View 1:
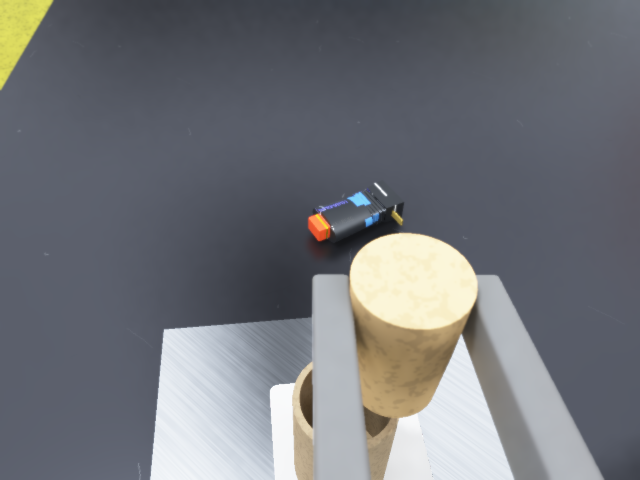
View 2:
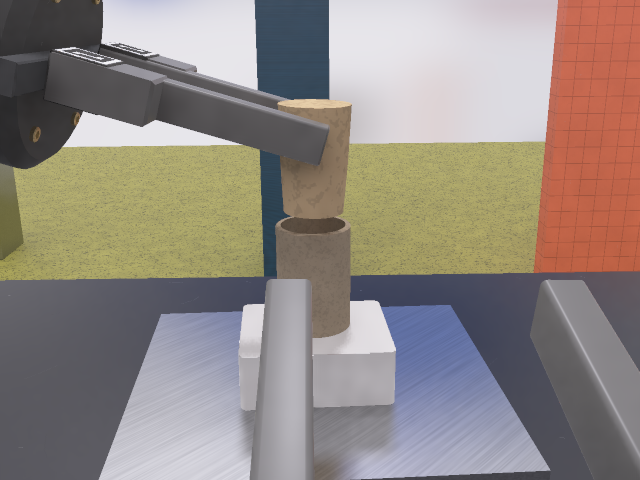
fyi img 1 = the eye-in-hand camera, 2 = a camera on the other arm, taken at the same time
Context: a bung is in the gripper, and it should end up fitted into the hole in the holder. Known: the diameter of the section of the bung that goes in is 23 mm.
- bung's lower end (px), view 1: [392, 378]
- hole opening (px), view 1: [346, 397]
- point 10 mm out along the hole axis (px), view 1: [349, 376]
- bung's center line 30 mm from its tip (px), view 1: [408, 298]
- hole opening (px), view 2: [313, 224]
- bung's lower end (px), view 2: [313, 210]
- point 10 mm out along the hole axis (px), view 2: [312, 197]
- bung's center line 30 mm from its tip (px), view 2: [314, 123]
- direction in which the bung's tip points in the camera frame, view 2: [-0.01, 0.95, 0.30]
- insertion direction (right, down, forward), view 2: [0.01, 0.95, 0.30]
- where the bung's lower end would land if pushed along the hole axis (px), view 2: [313, 232]
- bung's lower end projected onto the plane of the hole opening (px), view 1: [388, 394]
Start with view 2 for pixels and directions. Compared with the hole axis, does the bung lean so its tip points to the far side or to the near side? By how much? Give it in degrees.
0 deg
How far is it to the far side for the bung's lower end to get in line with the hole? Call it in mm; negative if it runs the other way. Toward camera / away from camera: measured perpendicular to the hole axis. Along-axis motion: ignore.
10.6
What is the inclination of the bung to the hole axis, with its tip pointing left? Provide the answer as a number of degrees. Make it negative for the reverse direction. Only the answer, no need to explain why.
1
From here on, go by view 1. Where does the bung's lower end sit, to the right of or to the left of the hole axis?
right
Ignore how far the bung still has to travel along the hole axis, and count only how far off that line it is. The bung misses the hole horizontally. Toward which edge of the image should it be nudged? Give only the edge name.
left
